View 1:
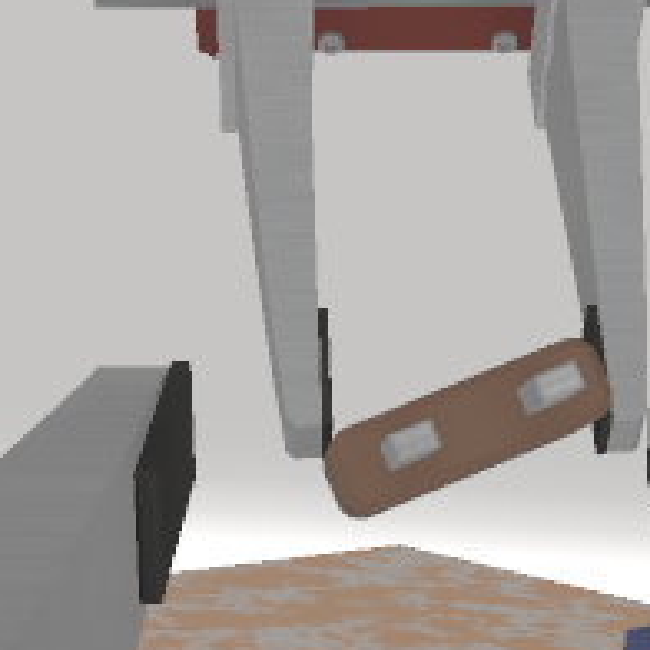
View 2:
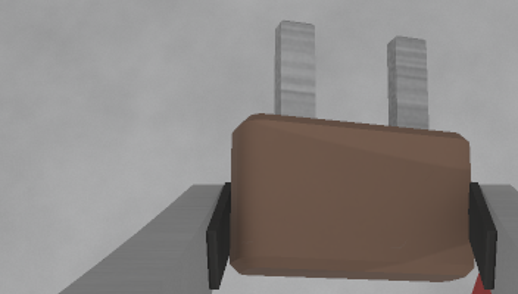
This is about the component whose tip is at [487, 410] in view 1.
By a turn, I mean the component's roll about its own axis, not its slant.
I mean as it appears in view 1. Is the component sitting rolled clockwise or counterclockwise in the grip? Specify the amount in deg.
Counterclockwise, 21°

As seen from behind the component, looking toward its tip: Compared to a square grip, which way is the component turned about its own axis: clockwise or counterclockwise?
Clockwise

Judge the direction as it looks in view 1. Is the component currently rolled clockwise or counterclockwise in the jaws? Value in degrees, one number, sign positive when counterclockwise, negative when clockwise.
21

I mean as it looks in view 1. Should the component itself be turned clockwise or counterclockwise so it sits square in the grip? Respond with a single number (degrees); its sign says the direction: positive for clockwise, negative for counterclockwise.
21
